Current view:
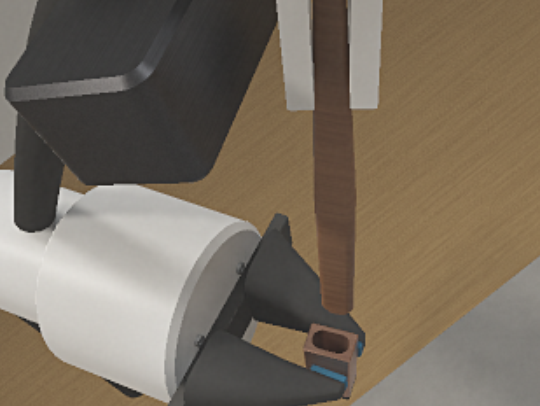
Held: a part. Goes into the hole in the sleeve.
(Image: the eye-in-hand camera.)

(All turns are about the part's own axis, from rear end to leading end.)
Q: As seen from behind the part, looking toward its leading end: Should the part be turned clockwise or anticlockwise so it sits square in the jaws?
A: anticlockwise
